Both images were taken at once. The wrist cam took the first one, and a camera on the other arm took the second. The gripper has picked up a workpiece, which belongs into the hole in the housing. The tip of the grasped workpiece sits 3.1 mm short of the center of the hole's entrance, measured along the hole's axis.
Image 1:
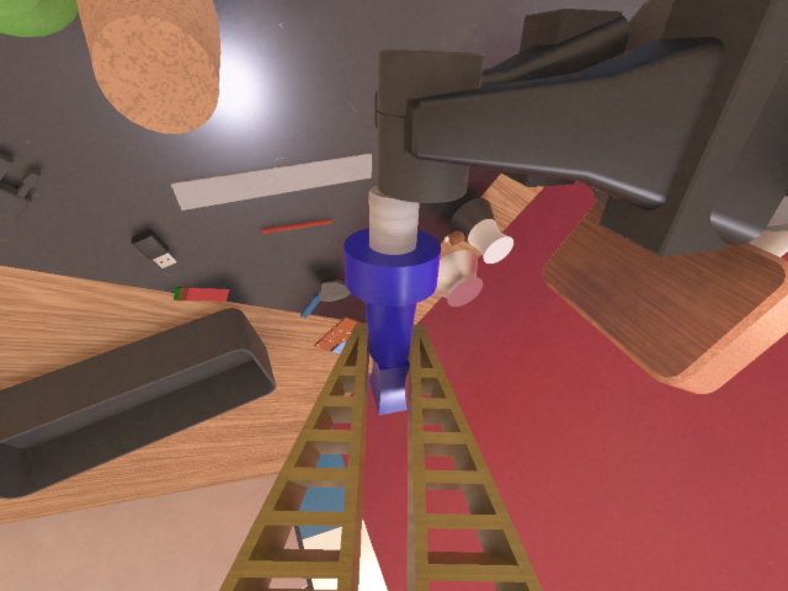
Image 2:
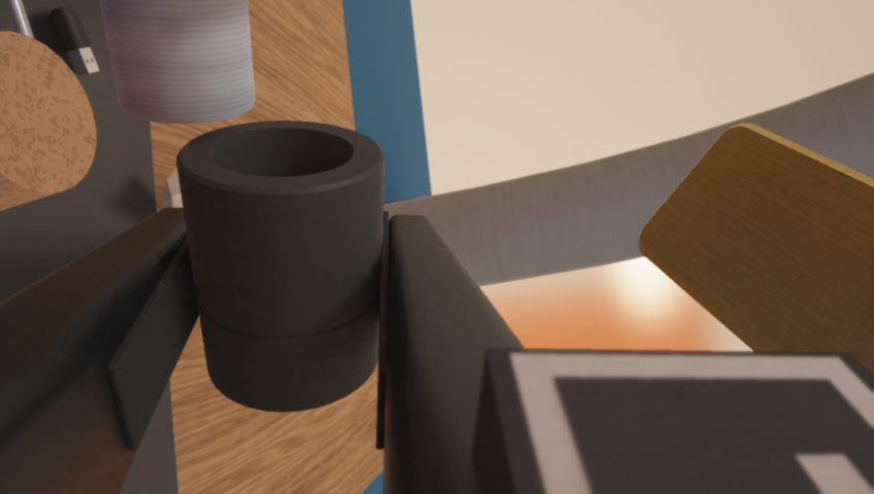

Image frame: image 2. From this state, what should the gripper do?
Move the workpiece 8.7 mm to the right and 6.0 mm toward the viewer. Then slide it straight in.

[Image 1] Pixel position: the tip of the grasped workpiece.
(394, 190)

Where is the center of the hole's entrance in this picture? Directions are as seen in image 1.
(421, 189)

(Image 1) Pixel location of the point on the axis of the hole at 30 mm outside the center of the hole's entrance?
(413, 298)

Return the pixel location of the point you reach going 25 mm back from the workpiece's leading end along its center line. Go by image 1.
(391, 276)

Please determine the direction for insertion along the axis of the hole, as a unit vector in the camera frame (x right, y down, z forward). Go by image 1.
[0.03, -0.84, -0.54]

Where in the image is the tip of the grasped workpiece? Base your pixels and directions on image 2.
(190, 105)

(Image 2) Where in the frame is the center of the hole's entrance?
(283, 149)

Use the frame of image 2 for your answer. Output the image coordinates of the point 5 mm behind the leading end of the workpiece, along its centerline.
(183, 55)

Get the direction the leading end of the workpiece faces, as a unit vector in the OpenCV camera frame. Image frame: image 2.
[-0.07, 0.88, 0.48]

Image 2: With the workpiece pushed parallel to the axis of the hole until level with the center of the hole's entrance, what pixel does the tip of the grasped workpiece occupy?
(194, 134)

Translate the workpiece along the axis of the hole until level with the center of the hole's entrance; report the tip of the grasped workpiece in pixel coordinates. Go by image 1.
(394, 178)
